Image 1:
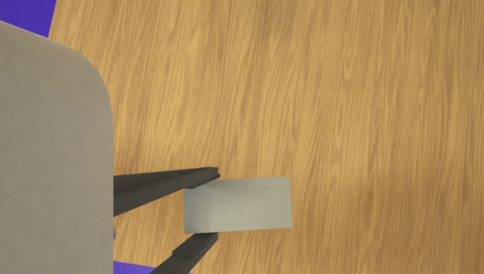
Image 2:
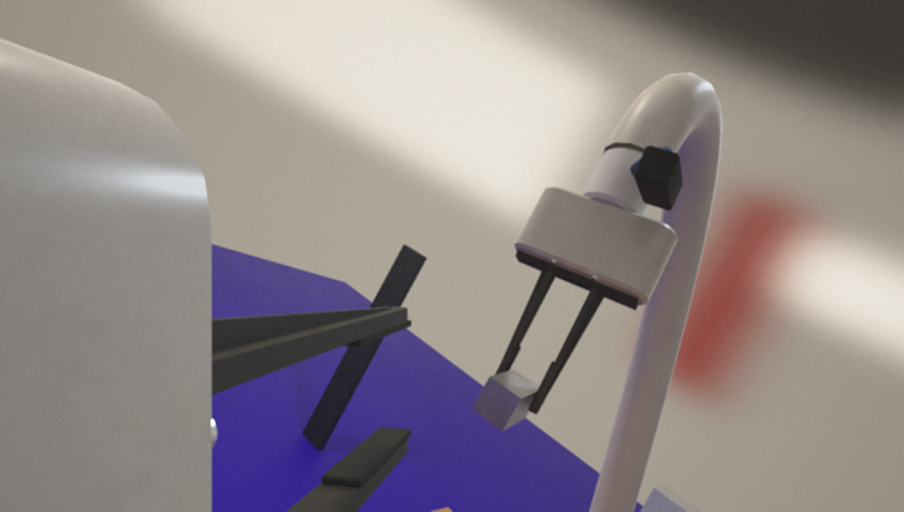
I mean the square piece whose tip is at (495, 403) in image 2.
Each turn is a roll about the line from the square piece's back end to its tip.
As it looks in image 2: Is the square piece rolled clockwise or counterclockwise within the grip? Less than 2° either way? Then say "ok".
Clockwise

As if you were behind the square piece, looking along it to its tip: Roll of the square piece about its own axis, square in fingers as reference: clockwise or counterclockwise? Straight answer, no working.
Counterclockwise
